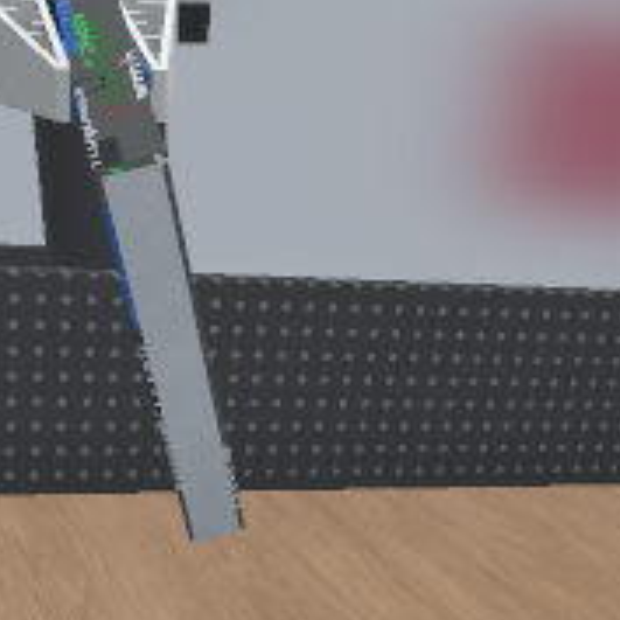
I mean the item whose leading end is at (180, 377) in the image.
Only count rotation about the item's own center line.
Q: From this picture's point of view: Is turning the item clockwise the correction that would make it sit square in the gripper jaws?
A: Yes

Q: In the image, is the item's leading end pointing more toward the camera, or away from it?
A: Toward

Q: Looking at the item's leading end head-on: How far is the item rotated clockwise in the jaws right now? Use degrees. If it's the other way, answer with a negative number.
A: -16

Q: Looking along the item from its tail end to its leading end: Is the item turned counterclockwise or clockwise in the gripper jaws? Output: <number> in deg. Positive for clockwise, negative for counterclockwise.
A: 16
